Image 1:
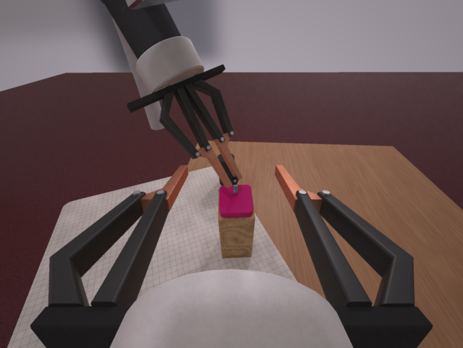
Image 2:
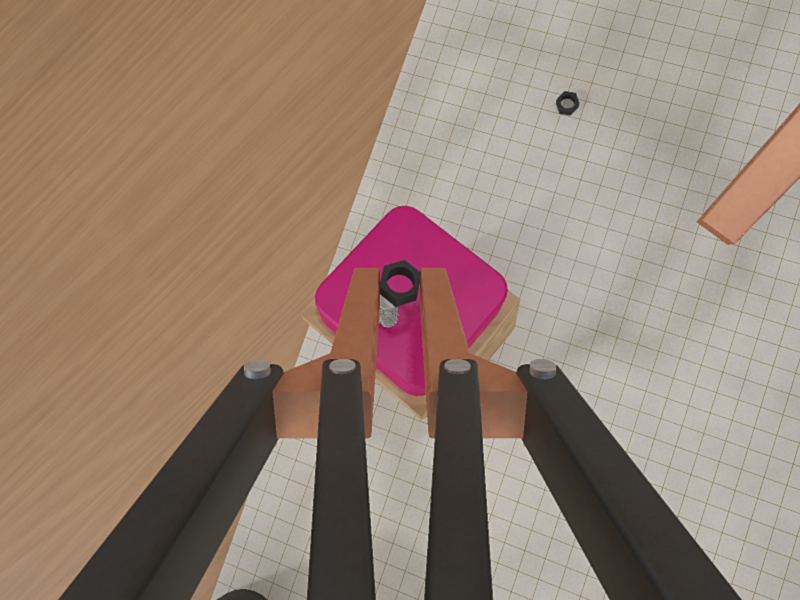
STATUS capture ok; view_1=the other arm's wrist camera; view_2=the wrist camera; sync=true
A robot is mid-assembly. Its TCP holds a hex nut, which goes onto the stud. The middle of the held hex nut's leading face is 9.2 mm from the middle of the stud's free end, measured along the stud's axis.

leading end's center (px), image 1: [233, 181]
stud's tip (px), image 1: [235, 184]
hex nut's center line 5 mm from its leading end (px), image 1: [233, 179]
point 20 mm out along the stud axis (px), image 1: [235, 175]
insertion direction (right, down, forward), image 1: [0.01, 0.60, 0.80]
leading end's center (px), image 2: [399, 287]
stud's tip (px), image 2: [386, 298]
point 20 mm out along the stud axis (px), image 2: [385, 272]
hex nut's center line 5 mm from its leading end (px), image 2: [400, 279]
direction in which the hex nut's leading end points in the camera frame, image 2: [-0.06, 0.37, 0.93]
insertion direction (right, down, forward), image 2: [0.00, 0.30, 0.95]
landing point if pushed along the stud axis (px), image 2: [399, 298]
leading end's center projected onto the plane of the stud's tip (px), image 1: [233, 185]

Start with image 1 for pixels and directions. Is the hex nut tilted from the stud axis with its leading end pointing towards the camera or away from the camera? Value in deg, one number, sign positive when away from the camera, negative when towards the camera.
5

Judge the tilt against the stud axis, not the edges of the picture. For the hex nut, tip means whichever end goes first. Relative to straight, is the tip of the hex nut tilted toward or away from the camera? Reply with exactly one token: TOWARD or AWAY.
AWAY

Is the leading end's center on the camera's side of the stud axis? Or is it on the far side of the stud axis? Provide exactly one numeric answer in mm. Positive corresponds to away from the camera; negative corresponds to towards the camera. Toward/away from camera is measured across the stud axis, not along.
-2.3

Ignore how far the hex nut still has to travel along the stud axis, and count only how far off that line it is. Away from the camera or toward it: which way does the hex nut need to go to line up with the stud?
away

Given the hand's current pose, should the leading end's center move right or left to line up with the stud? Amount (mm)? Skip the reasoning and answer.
2.4 mm right

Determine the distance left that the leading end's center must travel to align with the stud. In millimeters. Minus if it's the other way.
-2.4
